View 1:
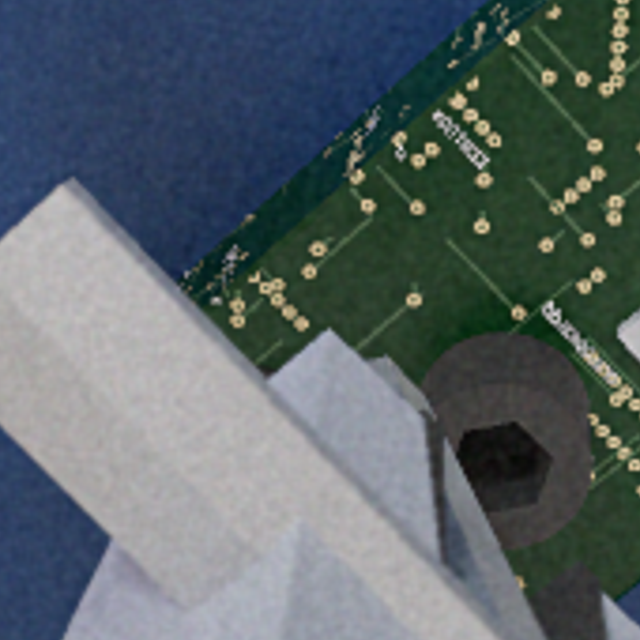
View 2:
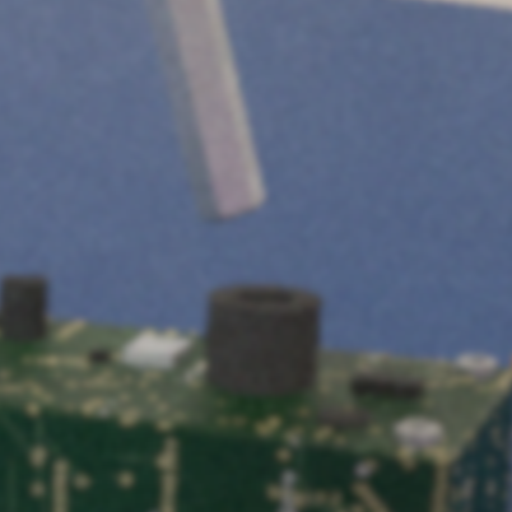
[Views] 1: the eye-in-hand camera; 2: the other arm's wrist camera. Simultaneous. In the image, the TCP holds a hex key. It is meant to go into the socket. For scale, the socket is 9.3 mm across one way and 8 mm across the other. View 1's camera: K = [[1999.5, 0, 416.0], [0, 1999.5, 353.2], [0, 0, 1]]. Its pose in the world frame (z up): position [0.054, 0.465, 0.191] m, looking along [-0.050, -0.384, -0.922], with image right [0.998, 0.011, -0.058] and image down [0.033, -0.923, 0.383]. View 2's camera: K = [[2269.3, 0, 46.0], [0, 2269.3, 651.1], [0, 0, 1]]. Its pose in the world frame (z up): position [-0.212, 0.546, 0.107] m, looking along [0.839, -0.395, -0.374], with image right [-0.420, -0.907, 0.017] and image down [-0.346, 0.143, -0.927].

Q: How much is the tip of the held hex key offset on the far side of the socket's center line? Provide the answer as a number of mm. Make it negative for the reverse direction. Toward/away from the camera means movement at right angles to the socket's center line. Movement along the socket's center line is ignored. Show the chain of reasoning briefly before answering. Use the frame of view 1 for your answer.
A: View 1: tip at [369, 409], socket at [500, 468]
View 2: tip at [232, 212], socket at [264, 296]
Let g be the gap along the axis, d the offset away from view 1's camera, and s the offset to the right in view 1
s ≈ -11.1 mm
In view 1 it looks -4.0 mm out along the axis: 0.44 g + 0.9 d + 0.07 s = -4.0
In view 2 it looks 10.5 mm out along the axis: 0.97 g + 0.1 d + 0.2 s = 10.5
Solving: g = 14.2 mm, d = -10.5 mm
So: -10.5
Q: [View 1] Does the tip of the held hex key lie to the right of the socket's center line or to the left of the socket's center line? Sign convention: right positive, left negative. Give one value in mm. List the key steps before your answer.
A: Tip at [369, 409], socket at [500, 468]
Gap along the axis ≈ 14.2 mm
Pushed straight in, it lands at [382, 340]
Its miss has a component of 131.1 px left
Scale that way ≈ 11.8 px/mm
Offset = 131.1 / 11.8 = 11.1 mm
So: -11.1
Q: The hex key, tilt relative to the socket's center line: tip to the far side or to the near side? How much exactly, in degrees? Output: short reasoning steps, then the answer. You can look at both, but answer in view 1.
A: If it were straight, the hex key would be seen about 25° from end-on
It's seen about 11° from end-on
Its back end leans 25 - 11 = 14° to the near side, so its tip points to the far side
So: 14° to the far side
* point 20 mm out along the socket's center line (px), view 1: [495, 582]
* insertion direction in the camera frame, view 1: [0.06, -0.38, 0.92]
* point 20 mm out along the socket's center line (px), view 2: [272, 148]
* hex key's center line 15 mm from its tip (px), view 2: [205, 97]
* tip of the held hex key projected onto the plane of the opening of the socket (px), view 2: [227, 320]
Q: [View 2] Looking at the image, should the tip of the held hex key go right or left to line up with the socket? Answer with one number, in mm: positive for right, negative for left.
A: +4.8
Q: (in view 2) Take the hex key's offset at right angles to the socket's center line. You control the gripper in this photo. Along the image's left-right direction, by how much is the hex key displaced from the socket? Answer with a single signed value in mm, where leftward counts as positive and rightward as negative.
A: +4.8 mm
